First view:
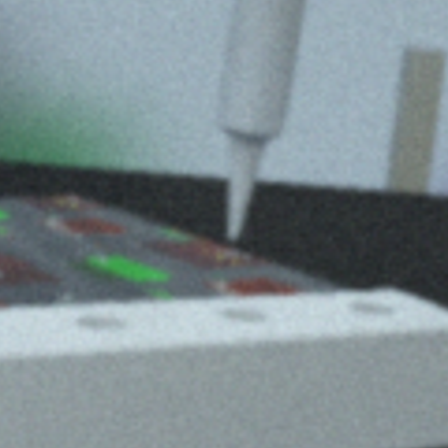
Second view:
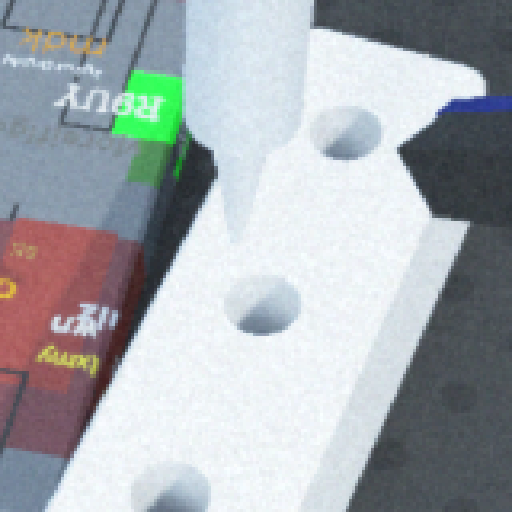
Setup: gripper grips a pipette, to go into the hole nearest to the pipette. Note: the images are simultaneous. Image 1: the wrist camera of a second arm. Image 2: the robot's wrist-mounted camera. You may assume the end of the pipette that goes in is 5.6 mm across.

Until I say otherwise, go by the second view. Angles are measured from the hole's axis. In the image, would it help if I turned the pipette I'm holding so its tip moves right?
Yes
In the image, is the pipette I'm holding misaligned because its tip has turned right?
No
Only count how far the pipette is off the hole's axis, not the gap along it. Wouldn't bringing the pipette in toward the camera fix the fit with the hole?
No
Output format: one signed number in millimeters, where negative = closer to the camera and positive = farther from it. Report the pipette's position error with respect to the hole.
-1.6
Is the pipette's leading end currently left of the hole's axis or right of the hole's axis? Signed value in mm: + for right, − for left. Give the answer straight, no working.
-2.2
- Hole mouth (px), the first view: (243,315)
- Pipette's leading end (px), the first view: (232,238)
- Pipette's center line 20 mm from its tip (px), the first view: (253,100)
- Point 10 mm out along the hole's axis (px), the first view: (250,248)
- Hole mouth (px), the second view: (262,304)
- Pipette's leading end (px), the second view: (235,240)
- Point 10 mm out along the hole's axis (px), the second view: (260,234)
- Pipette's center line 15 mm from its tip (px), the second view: (242,122)
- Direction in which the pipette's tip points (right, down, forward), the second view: [-0.04, 0.48, 0.88]
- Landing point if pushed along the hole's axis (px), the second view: (239,319)
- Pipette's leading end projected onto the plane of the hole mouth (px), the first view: (224,313)
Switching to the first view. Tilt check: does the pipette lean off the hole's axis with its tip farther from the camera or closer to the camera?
Farther
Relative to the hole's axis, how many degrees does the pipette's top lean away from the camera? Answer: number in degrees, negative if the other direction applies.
-2.7
